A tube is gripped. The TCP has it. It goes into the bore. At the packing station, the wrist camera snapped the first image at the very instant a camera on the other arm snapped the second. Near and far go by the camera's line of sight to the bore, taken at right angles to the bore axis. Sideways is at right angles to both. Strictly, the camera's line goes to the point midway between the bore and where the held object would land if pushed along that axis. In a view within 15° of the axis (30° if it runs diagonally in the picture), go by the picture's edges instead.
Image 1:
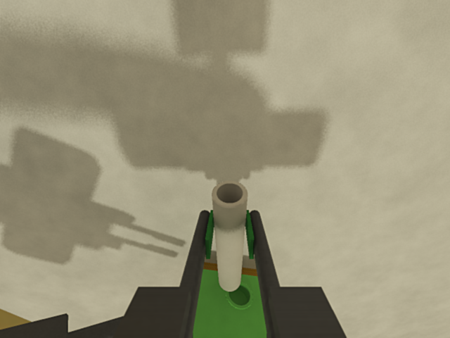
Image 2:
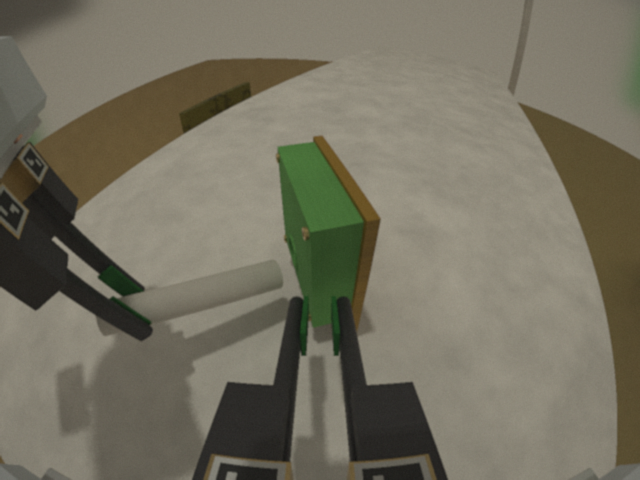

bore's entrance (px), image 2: (292, 252)
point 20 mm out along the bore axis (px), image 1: (245, 280)
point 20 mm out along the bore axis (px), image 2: (262, 258)
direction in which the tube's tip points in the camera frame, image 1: [0.00, 0.74, 0.67]
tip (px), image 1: (229, 279)
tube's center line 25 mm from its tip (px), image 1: (229, 267)
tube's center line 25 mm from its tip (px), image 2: (240, 283)

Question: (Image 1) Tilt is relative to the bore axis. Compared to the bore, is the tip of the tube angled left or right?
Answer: Right.

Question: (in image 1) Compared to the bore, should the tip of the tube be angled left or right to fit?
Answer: Left.

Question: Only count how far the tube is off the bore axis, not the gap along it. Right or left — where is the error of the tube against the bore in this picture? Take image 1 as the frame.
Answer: Left
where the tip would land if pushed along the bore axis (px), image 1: (226, 288)

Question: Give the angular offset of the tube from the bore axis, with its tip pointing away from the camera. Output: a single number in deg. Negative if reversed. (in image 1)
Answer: 16.6

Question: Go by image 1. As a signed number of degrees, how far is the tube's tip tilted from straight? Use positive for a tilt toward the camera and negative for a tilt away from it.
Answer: -16.6°
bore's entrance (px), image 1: (239, 293)
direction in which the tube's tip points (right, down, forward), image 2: [0.84, -0.21, 0.50]
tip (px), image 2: (276, 273)
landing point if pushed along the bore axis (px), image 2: (296, 269)

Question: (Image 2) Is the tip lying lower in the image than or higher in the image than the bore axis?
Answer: lower

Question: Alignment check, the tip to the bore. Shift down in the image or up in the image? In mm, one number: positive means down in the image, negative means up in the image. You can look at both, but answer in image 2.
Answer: -11.8
